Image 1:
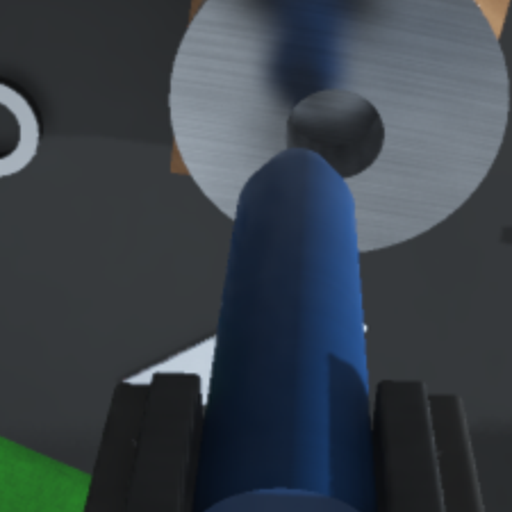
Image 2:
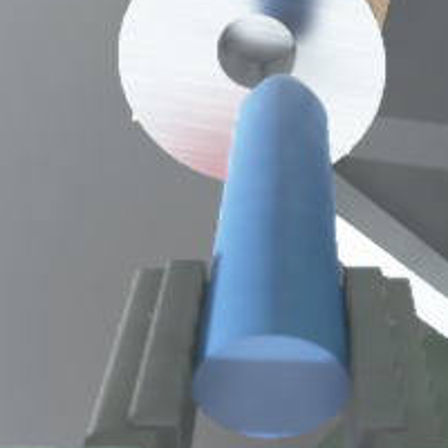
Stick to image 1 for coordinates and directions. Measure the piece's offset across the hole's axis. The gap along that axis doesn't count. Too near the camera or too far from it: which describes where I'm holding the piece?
Too near the camera.
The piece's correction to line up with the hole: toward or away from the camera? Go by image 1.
Away
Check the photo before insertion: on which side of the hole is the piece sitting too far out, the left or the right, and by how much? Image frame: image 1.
The left, 8.4 mm
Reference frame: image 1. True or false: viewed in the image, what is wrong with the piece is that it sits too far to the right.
False
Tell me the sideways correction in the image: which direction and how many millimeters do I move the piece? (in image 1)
Right, 8.4 mm
